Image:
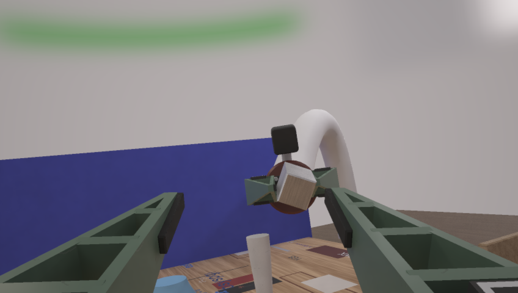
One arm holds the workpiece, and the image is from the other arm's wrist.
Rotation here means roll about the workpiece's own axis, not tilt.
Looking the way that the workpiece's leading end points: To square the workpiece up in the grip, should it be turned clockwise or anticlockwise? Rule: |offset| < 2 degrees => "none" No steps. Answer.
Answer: Clockwise
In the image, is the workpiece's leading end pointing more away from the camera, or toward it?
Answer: Toward
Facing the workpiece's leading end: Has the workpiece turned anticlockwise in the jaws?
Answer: No
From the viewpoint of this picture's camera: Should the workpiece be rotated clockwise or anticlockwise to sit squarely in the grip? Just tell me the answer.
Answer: Anticlockwise
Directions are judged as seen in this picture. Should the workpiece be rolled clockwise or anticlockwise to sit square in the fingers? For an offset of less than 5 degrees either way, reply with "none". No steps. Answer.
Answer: Anticlockwise
